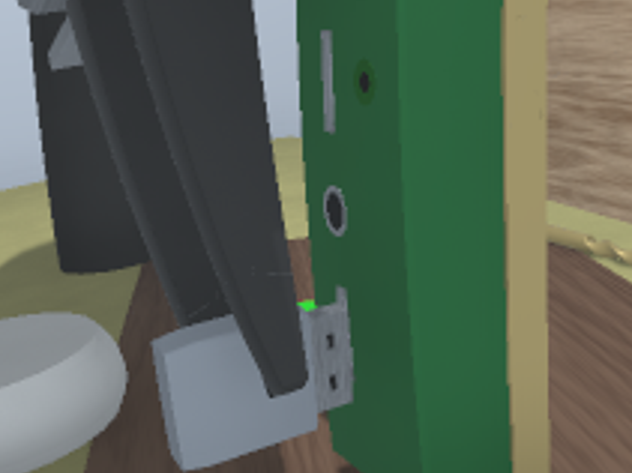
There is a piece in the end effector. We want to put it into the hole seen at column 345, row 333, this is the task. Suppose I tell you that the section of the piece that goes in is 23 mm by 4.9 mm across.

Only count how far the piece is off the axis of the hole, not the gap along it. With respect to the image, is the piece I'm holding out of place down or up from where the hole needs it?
down
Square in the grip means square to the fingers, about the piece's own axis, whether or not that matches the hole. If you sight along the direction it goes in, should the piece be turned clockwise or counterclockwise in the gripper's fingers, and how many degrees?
Counterclockwise, 28 degrees
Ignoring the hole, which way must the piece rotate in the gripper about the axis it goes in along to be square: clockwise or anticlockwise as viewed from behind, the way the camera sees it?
anticlockwise
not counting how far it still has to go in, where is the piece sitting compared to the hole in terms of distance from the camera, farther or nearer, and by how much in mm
nearer, 12.9 mm
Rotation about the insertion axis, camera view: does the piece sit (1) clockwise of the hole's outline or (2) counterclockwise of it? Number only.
1
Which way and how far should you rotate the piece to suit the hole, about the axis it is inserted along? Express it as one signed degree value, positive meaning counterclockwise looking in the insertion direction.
+6°
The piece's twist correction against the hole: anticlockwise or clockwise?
The twist correction is anticlockwise.
